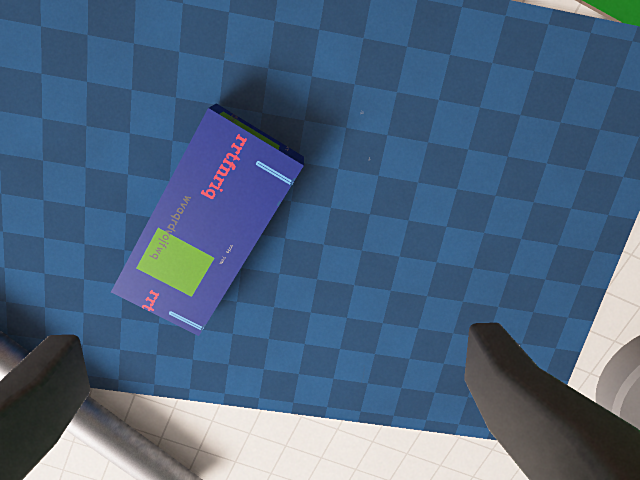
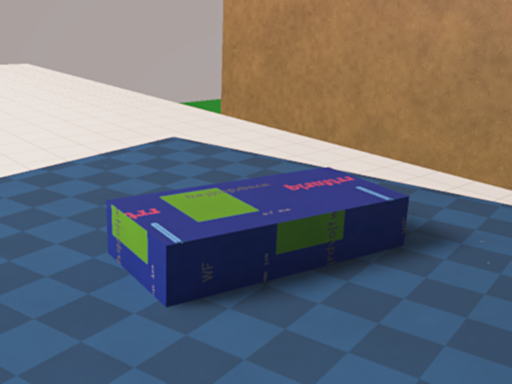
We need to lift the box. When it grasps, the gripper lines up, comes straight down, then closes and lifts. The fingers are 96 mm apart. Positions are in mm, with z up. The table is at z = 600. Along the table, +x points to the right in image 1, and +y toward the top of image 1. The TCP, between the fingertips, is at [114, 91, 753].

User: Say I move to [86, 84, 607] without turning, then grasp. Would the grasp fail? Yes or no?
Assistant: Yes
